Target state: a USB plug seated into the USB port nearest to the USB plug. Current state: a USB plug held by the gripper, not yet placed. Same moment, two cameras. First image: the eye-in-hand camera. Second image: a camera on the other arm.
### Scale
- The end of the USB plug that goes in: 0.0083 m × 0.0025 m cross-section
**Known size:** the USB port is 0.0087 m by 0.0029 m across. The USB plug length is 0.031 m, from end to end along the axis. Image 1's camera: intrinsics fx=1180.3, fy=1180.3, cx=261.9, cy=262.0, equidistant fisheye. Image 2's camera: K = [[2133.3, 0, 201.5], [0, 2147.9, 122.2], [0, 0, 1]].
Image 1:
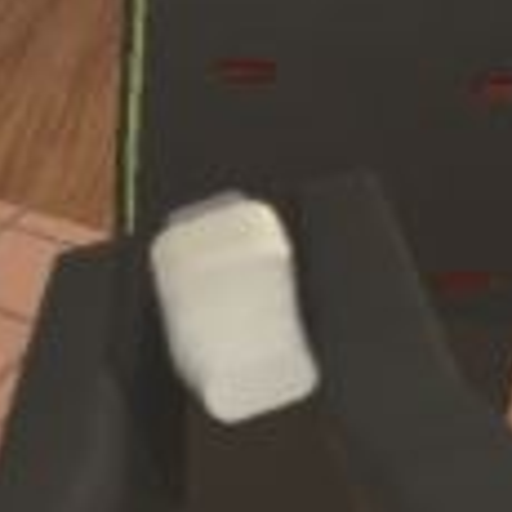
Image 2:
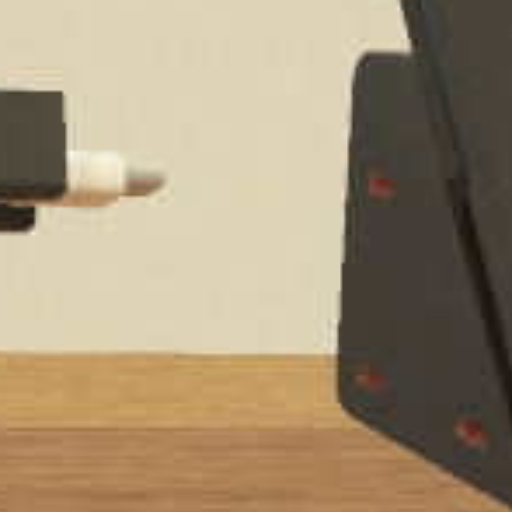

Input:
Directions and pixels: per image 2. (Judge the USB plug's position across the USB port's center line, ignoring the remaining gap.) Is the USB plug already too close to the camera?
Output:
No
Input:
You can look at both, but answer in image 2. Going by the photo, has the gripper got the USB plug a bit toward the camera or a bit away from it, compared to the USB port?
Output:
A bit away from the camera, 7 mm.
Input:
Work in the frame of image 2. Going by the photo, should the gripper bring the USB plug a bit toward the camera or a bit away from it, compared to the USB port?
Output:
A bit toward the camera, 7 mm.
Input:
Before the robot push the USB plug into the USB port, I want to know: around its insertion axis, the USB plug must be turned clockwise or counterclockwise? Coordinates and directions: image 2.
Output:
Clockwise
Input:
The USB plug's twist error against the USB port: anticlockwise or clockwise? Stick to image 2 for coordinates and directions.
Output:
The twist error is anticlockwise.
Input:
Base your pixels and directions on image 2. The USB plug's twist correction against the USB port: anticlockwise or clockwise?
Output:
The twist correction is clockwise.
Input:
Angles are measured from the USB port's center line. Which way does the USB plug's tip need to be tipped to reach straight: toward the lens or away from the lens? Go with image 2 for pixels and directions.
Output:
Toward the lens, by 5°.
